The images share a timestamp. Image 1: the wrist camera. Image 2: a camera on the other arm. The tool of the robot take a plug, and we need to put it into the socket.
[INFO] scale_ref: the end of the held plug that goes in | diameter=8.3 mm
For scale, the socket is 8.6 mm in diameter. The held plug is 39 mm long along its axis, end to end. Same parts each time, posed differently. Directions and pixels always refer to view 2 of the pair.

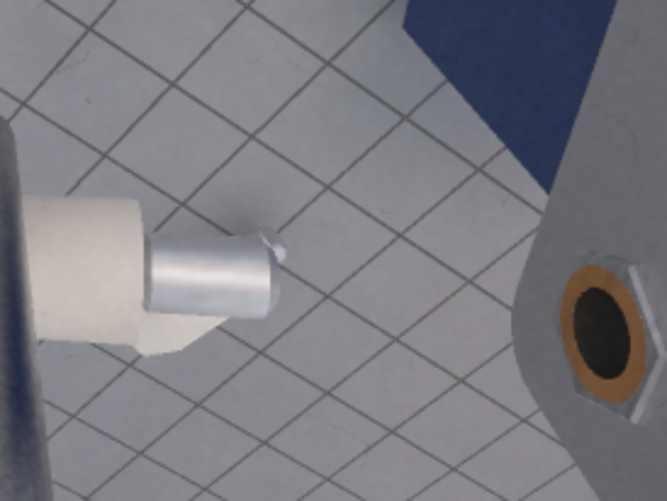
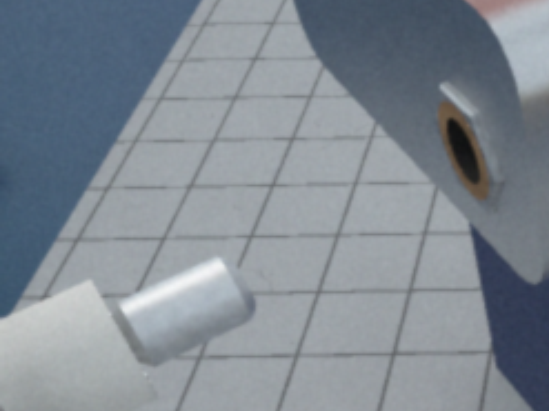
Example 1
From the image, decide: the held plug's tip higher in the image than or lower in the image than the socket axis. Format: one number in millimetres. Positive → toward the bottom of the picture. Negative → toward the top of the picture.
5.2

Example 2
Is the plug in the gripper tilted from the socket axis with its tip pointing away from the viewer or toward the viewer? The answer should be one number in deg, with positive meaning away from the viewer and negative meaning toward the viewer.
-1.5

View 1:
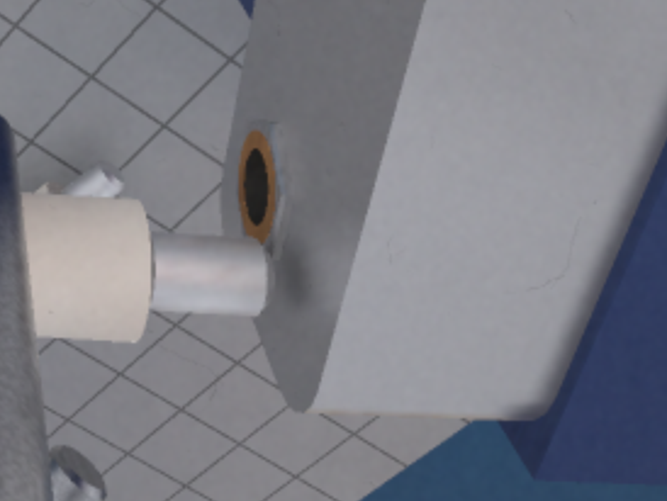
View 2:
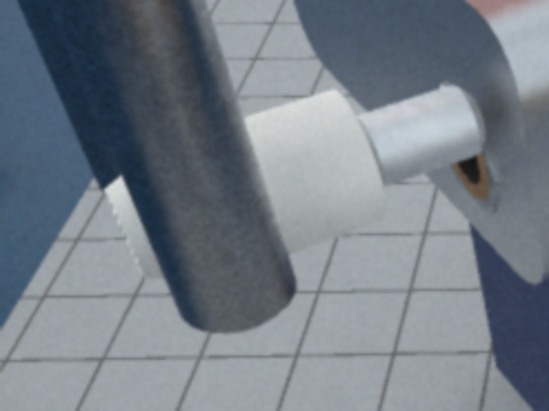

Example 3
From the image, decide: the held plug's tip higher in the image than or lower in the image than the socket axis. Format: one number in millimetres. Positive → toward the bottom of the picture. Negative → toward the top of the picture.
-3.3

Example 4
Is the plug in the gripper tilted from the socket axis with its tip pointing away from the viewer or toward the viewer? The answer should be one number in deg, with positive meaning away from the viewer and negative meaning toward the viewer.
-1.8

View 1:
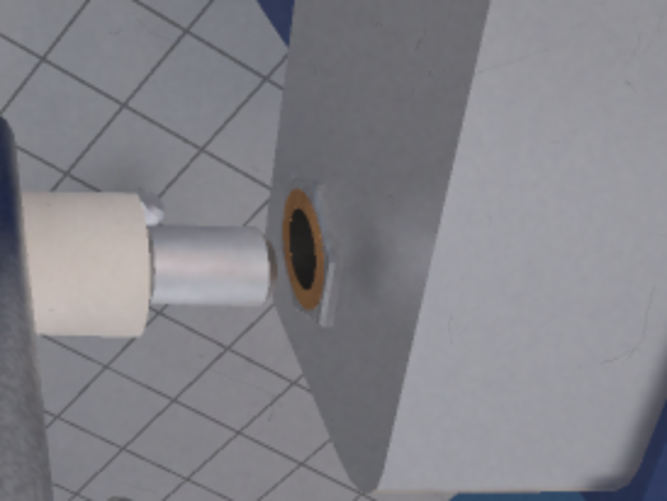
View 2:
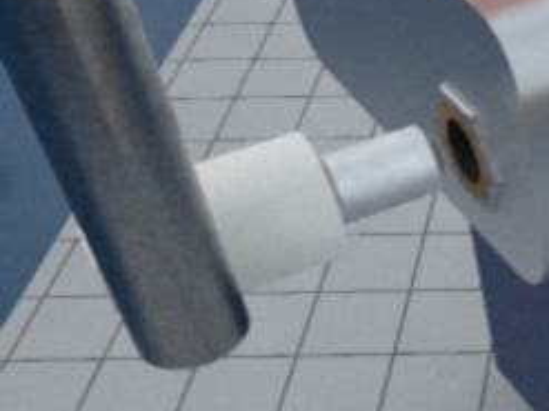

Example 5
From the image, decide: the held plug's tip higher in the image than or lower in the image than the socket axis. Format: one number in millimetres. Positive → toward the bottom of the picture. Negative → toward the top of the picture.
-0.7

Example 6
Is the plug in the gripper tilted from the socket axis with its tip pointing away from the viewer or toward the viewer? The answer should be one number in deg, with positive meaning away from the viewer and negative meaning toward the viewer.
-2.7

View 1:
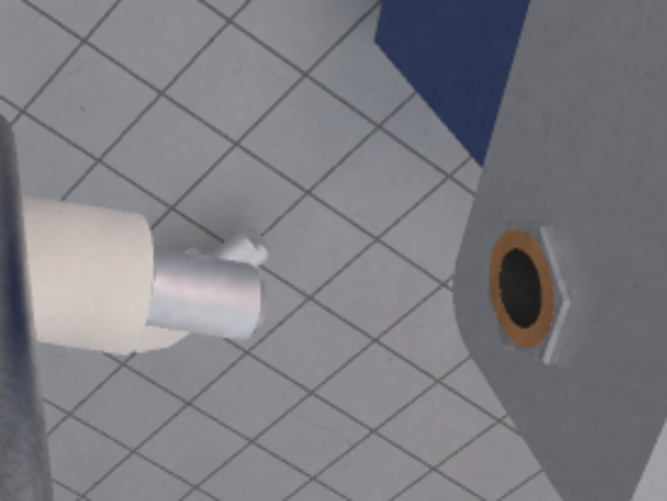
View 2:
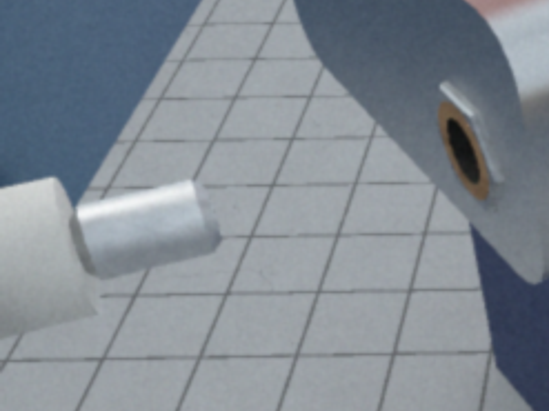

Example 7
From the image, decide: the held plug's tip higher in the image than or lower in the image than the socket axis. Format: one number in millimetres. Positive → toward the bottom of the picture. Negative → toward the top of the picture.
-3.2

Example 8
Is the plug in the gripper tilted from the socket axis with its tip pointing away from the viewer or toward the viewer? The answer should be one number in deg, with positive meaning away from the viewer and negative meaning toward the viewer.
-7.4

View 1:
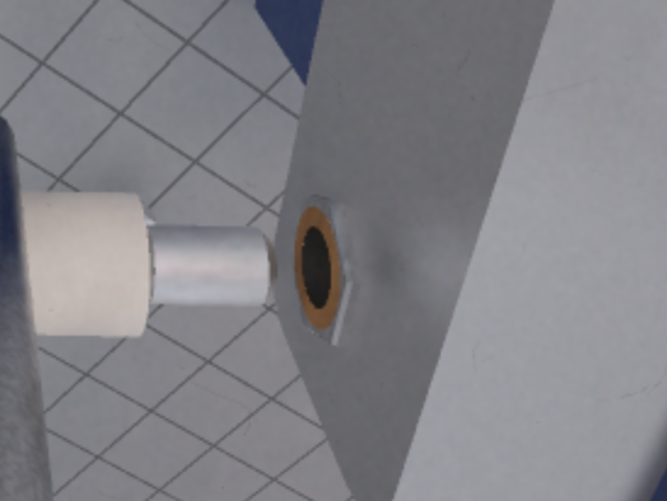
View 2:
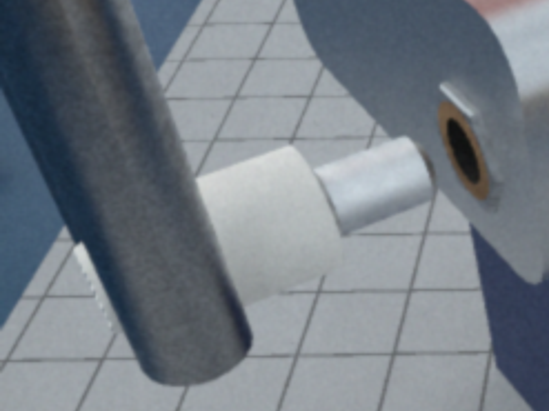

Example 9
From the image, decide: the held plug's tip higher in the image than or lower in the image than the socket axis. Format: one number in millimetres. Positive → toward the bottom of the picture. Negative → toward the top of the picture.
0.0

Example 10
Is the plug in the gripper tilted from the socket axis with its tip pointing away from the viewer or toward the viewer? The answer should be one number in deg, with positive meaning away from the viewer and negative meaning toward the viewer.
0.0
